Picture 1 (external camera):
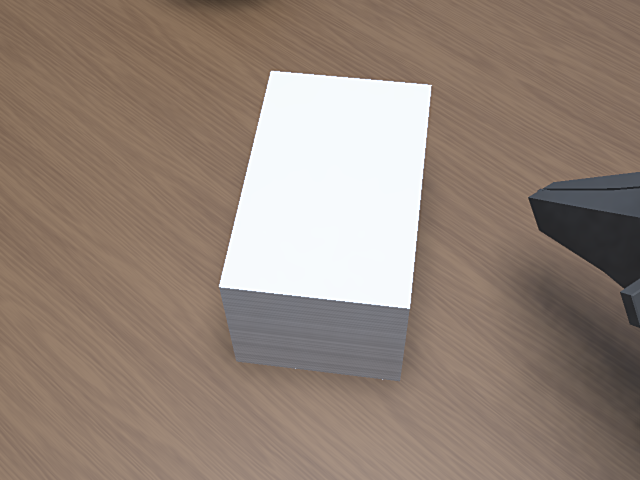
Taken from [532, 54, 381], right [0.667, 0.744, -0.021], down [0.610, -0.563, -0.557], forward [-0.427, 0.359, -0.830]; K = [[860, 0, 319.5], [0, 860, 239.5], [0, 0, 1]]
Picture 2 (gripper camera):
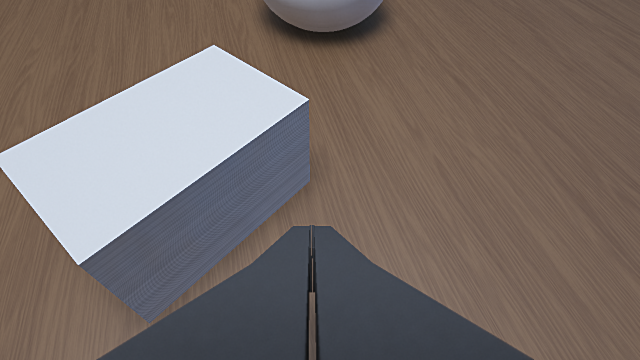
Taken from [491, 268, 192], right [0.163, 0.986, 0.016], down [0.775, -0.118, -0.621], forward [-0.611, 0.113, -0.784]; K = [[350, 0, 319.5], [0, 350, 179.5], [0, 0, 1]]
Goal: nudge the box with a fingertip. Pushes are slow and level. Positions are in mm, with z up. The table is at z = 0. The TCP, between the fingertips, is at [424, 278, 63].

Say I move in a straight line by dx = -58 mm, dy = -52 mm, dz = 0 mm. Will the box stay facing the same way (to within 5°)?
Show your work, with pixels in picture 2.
The push goes from [311, 244] to [189, 154].
In picture 2, it goes mostly left.
The center of mass is at [184, 171]. Projected to the push's height, it's at [169, 137].
The push's line passes through the center of mass.
Pushing left, through the center of mass, slides it with almost no turn.
Answer: Yes

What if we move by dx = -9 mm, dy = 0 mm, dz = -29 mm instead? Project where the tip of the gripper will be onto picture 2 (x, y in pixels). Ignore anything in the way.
[309, 256]
